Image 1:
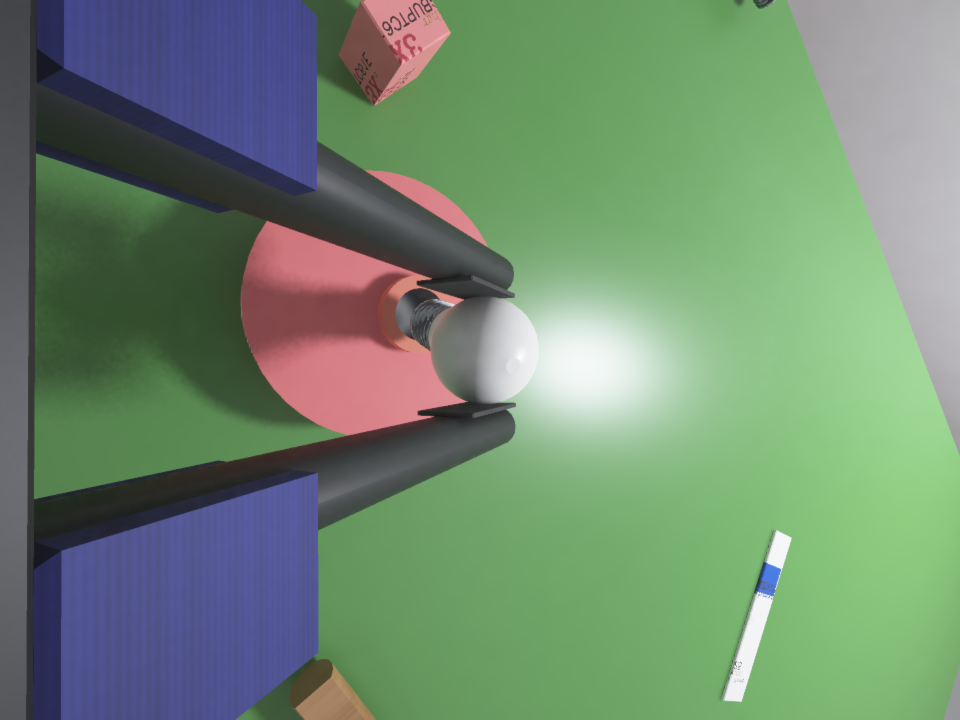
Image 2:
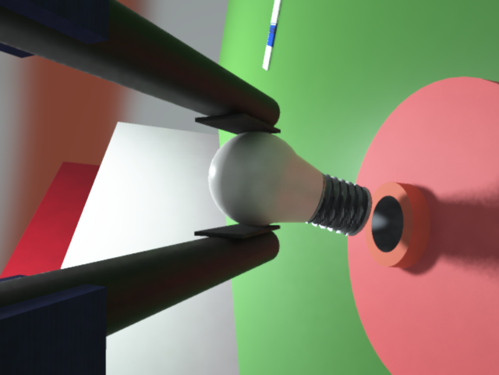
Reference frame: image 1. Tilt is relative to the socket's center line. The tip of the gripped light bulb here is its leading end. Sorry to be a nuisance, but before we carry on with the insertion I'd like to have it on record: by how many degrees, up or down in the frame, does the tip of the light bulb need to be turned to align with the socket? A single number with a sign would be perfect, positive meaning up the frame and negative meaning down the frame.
-11°

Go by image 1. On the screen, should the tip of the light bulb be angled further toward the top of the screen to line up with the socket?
No

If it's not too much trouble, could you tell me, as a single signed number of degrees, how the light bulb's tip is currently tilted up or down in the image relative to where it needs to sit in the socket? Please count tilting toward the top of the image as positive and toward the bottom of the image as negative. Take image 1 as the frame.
+11°

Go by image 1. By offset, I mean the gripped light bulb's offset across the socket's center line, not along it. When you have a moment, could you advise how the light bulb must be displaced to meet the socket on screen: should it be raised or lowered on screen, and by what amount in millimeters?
Raised, 2.9 mm

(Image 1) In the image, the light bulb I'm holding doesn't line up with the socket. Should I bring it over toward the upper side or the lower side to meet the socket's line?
upper

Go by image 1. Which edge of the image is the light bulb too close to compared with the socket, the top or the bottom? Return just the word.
bottom
